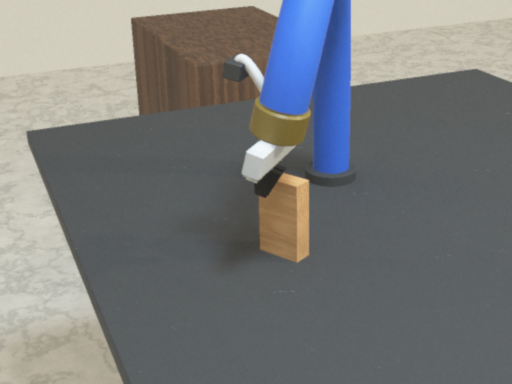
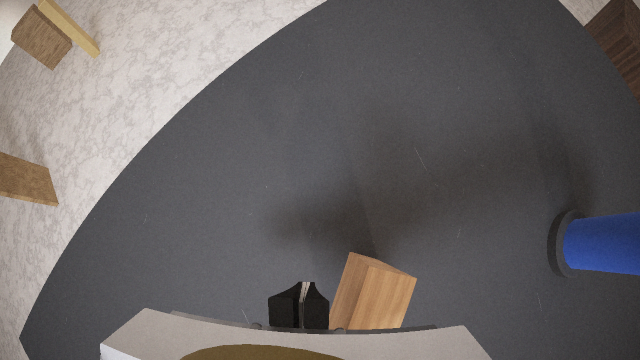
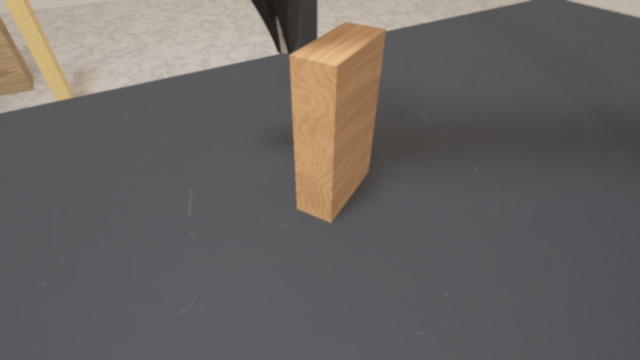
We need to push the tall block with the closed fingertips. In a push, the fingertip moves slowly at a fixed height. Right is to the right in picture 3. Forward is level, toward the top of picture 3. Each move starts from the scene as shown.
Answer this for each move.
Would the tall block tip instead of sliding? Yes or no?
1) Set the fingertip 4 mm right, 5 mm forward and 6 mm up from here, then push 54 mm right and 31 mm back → Yes
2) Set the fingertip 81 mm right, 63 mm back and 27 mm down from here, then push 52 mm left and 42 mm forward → Yes
